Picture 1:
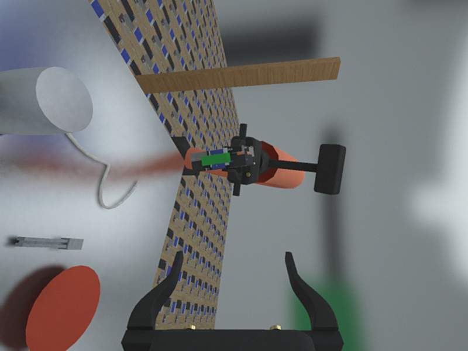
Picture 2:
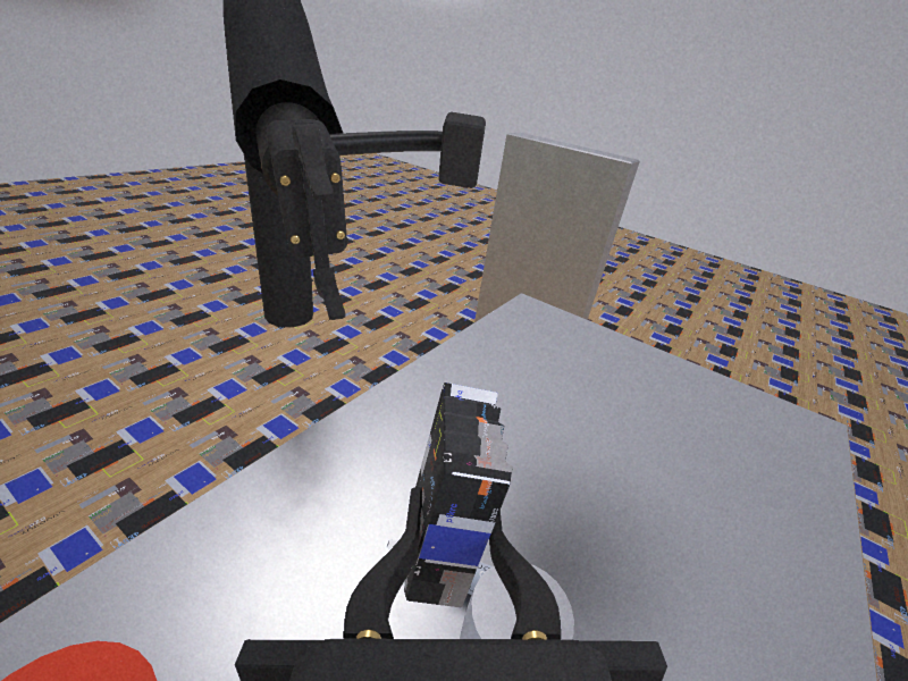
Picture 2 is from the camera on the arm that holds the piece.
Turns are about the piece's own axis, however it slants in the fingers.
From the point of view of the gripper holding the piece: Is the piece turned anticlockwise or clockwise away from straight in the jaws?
Clockwise
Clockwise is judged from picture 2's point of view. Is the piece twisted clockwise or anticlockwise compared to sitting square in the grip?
Clockwise
